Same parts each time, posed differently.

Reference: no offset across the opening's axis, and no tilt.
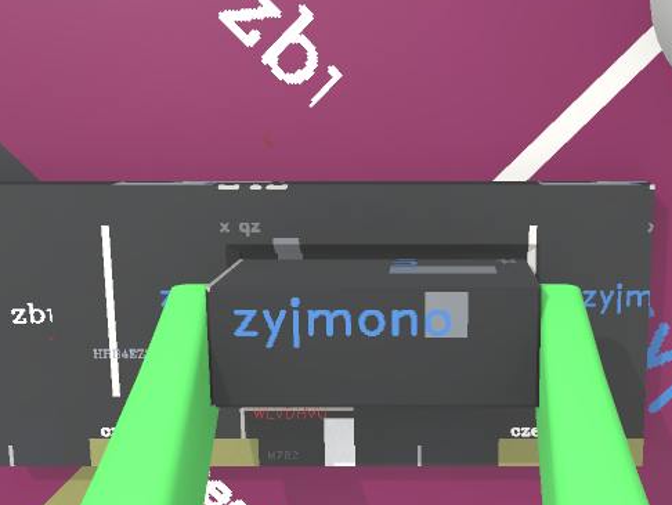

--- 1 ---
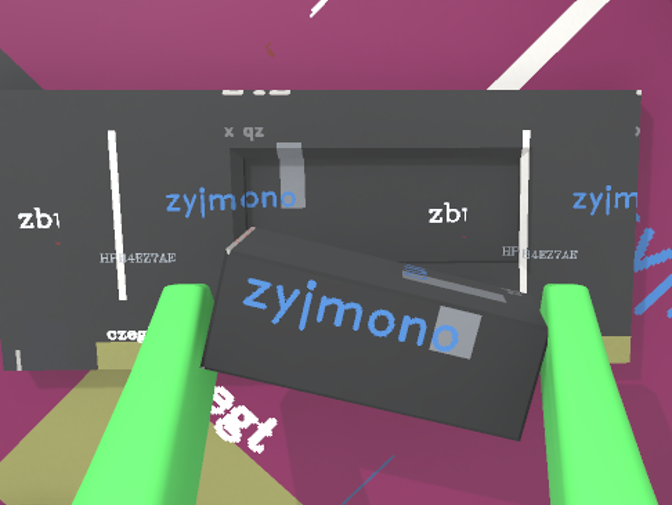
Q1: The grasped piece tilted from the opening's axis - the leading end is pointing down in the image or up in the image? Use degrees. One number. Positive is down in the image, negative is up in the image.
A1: 1
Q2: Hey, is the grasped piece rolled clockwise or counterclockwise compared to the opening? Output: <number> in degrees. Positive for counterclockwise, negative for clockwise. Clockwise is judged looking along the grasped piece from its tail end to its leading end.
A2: -14
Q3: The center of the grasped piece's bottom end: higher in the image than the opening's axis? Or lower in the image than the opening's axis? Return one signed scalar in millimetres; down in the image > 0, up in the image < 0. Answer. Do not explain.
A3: 16.1
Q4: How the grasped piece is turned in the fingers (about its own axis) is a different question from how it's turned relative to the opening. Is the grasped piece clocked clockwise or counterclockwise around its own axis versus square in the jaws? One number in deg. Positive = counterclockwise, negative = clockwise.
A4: -14
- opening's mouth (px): (383, 213)
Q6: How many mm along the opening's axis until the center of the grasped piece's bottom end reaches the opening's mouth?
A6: Can't tell exactly when looking along the axis: probably 0 to 17 mm. A look from the side would settle it.
